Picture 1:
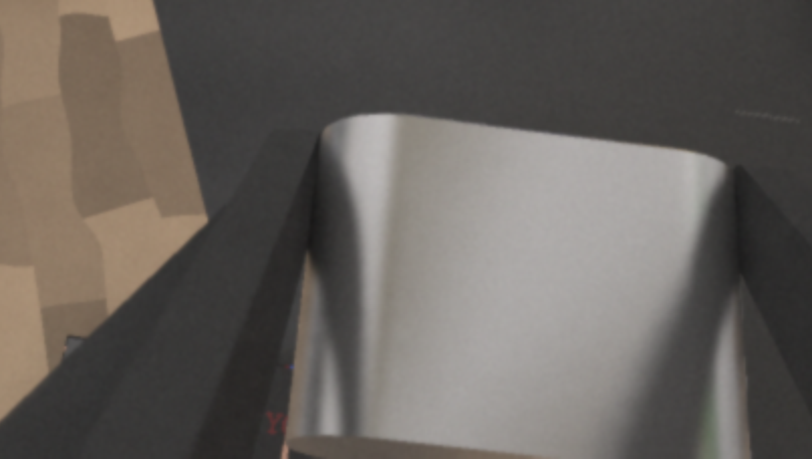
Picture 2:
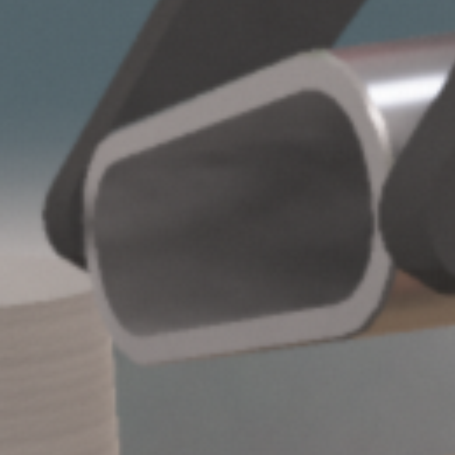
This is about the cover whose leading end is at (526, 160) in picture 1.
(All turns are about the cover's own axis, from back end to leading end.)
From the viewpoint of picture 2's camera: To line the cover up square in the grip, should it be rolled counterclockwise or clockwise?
Clockwise
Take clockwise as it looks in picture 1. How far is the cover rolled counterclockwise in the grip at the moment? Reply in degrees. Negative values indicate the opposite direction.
-7
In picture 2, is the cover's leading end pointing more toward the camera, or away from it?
Toward
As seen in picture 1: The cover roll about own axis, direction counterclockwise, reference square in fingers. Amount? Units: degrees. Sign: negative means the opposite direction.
-7
